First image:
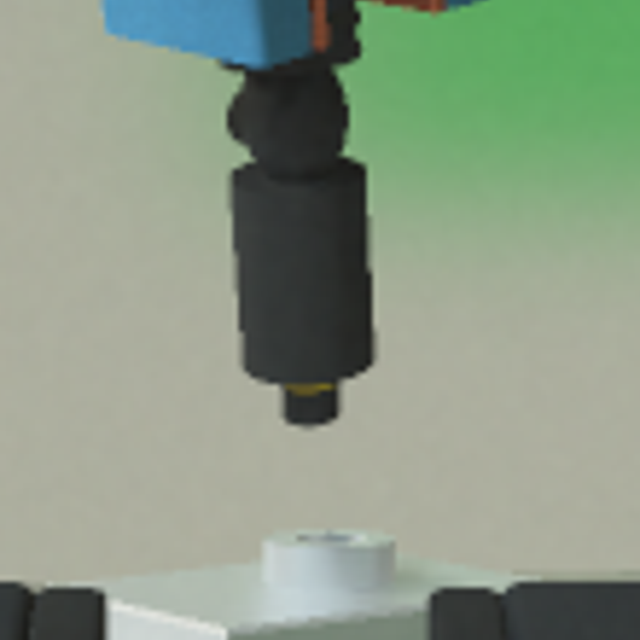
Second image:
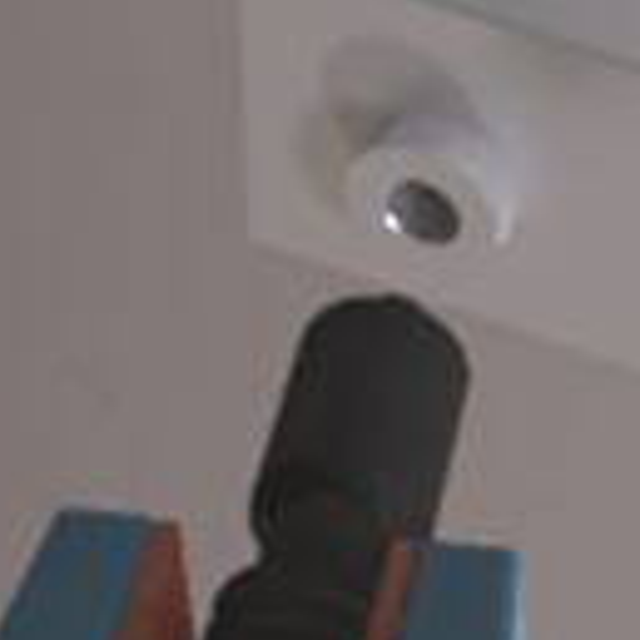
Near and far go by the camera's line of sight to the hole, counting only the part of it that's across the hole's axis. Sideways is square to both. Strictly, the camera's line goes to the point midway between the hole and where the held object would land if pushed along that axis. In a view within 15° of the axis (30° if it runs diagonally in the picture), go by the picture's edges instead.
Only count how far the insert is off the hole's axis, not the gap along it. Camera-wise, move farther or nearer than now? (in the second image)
Farther

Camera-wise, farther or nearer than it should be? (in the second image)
Nearer

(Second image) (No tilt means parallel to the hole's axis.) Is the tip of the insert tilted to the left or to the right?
The tip is tilted to the left.

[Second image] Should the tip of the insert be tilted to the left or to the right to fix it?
The tip should be tilted to the right.

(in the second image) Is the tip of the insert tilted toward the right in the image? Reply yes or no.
no

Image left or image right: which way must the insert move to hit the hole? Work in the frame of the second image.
Image left

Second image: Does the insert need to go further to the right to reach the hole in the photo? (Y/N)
N

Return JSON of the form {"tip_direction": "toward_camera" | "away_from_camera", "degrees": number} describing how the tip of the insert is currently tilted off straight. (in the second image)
{"tip_direction": "away_from_camera", "degrees": 14}

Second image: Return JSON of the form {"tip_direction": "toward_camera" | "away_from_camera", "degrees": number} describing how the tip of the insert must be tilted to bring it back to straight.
{"tip_direction": "toward_camera", "degrees": 14}
